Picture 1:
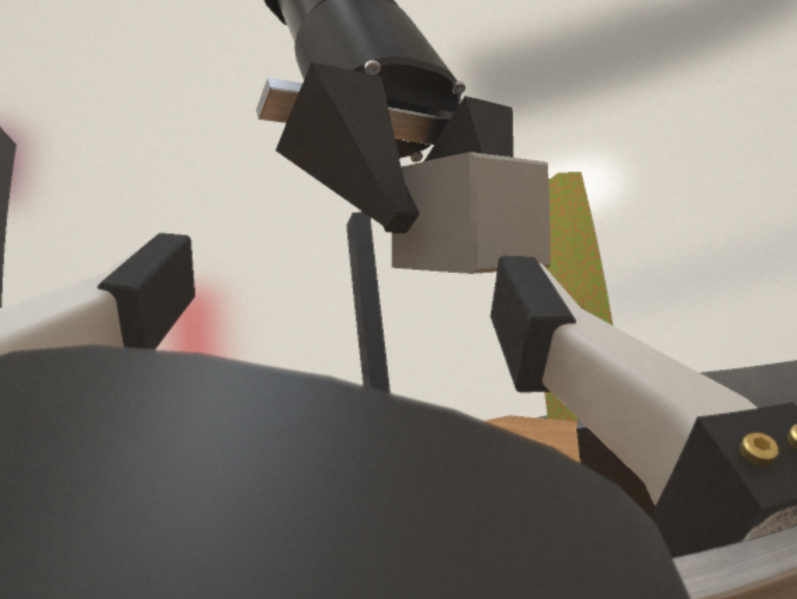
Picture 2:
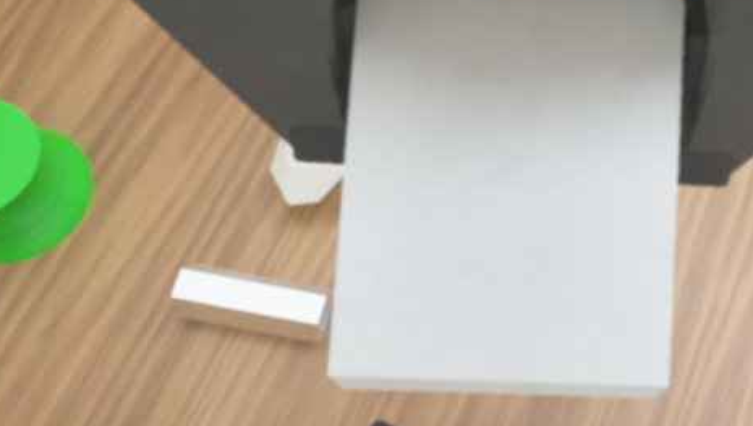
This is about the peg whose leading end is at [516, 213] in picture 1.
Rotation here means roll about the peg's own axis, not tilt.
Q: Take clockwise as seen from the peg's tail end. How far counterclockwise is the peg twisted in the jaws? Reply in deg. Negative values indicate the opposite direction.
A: -2

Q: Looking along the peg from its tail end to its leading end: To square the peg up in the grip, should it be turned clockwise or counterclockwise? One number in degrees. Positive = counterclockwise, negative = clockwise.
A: 2
